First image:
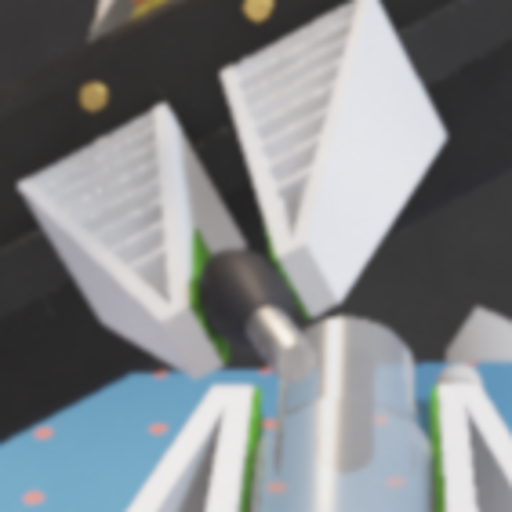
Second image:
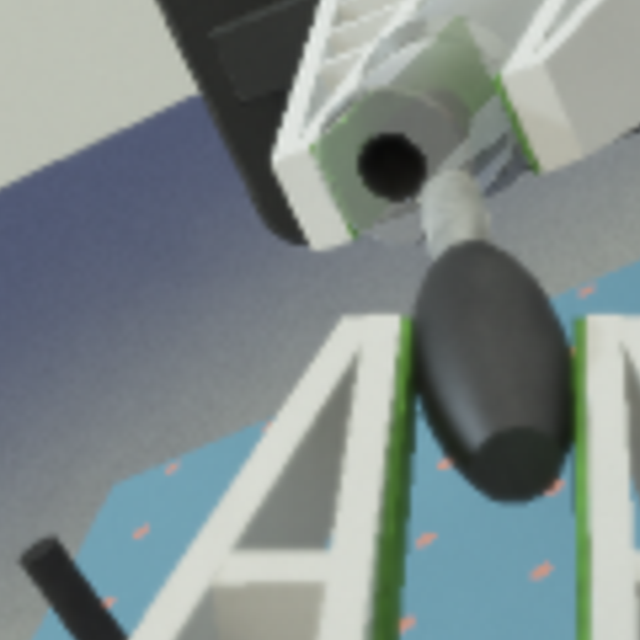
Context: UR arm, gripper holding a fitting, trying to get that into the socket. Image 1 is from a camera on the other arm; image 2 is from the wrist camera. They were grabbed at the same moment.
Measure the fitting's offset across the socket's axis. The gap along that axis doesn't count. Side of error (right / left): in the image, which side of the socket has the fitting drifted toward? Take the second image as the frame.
Right
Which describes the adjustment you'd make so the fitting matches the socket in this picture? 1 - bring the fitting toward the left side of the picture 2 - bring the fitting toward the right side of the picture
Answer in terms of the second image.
1
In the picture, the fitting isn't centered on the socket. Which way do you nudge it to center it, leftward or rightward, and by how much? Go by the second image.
Leftward, 6 mm
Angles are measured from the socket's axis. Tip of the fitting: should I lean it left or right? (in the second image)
Right.
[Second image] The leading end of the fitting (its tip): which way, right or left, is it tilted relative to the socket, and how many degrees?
Left, 23.1°
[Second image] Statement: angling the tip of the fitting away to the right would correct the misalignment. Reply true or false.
true
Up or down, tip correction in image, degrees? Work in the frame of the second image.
Down 7.6°
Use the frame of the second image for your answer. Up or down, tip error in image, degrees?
Up 7.6°
